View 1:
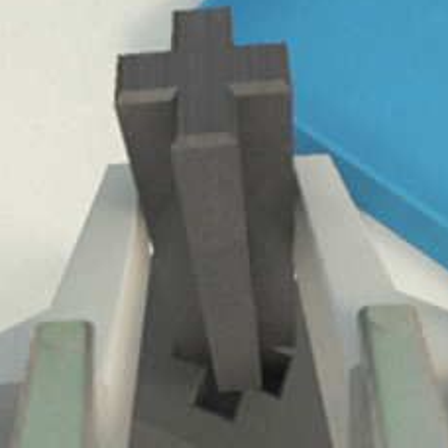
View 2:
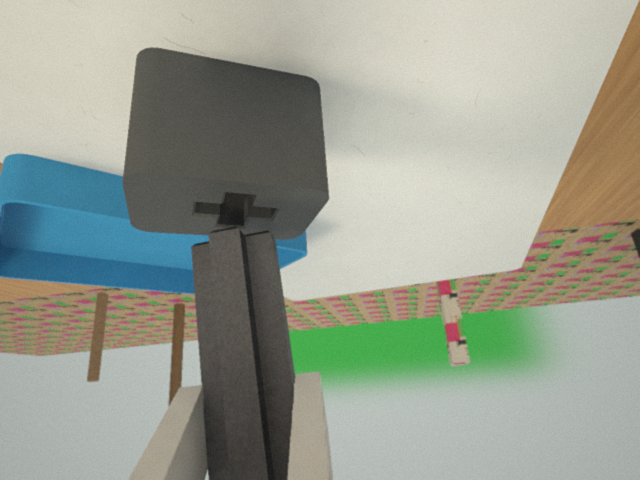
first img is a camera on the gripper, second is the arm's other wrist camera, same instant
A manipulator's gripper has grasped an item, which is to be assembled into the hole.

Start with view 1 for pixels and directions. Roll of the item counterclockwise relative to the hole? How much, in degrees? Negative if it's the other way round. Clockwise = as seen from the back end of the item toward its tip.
23
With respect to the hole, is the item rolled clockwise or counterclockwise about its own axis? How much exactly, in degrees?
23° counterclockwise
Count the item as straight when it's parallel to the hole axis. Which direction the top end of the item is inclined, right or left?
It is inclined to the left.
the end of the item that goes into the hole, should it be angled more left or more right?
left
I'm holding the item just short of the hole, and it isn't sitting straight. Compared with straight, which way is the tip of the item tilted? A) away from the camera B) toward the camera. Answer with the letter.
B
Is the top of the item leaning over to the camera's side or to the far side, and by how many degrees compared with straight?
To the far side, 2 degrees.
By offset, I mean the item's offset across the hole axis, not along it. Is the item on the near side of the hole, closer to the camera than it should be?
No
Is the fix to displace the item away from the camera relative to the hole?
No
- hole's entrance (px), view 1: (232, 354)
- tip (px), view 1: (237, 332)
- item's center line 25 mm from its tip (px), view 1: (230, 281)
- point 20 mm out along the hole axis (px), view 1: (236, 320)
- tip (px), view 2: (234, 240)
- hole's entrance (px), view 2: (235, 212)
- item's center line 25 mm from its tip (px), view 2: (243, 319)
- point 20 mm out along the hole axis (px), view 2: (235, 272)
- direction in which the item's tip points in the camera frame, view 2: [-0.17, -0.94, 0.31]
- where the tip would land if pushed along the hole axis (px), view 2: (234, 214)
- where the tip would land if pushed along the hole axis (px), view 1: (235, 346)
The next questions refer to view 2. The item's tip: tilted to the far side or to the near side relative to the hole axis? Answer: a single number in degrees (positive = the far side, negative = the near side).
-1
